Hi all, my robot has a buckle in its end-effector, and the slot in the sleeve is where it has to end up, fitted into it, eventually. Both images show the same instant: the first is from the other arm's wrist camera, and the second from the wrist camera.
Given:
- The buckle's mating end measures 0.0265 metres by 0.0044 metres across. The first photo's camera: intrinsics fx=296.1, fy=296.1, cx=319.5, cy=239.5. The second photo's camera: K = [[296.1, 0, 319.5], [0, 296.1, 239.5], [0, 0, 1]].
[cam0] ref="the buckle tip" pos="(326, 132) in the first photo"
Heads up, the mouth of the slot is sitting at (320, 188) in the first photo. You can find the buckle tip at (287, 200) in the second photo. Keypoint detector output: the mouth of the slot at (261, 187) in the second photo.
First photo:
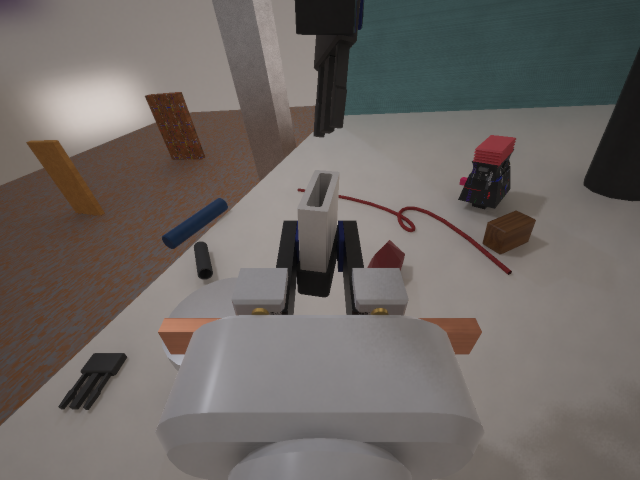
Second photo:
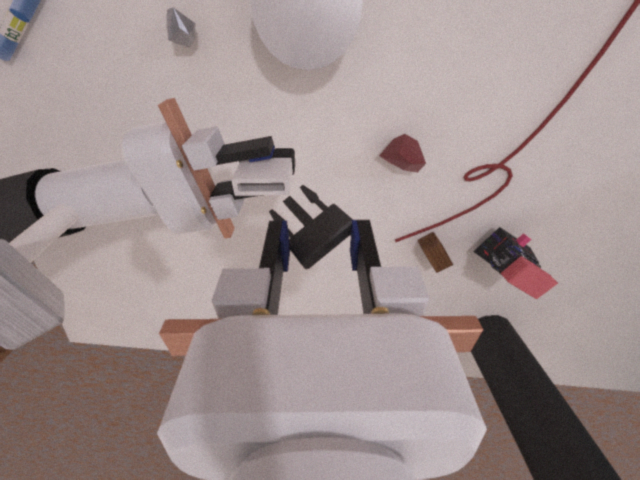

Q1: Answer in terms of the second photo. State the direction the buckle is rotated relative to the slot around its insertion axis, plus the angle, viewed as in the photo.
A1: counterclockwise, 26.2°
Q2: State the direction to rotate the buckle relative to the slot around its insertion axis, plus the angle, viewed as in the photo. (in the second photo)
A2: clockwise, 26.2°
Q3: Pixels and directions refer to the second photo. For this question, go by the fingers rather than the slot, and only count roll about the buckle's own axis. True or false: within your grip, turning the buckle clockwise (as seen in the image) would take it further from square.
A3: False
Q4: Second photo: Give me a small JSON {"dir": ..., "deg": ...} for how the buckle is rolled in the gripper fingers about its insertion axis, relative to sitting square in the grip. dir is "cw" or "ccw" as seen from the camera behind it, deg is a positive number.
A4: {"dir": "ccw", "deg": 26.4}
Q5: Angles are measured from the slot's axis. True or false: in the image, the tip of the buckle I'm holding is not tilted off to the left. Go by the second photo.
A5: False
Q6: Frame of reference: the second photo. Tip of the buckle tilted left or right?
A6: Left
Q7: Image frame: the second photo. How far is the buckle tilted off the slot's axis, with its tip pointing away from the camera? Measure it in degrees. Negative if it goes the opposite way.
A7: 9.2
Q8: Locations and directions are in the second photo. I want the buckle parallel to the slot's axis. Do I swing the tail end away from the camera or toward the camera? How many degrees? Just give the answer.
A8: Away, 9.2°
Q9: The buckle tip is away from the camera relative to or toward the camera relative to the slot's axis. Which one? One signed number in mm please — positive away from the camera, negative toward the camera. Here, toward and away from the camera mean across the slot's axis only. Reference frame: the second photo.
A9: -5
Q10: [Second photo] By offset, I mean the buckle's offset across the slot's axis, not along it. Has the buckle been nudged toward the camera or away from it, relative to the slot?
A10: Toward it
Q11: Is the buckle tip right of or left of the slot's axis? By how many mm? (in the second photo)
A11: Right, 16 mm
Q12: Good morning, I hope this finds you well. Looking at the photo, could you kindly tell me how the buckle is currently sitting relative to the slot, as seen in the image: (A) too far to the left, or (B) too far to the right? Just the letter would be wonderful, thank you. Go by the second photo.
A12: B
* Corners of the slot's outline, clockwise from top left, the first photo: (319, 172), (332, 173), (321, 207), (305, 205)
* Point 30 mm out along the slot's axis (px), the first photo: (321, 104)
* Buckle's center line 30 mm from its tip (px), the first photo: (333, 50)
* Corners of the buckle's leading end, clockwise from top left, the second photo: (268, 211), (303, 184), (306, 189), (272, 216)
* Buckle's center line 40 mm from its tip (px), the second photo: (325, 240)
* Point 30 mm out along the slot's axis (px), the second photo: (253, 216)
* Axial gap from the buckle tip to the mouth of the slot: 16 mm
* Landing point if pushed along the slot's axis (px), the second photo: (289, 185)
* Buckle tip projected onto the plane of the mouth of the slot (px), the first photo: (326, 170)
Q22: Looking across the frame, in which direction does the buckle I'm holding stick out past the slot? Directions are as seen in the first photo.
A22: To the right.
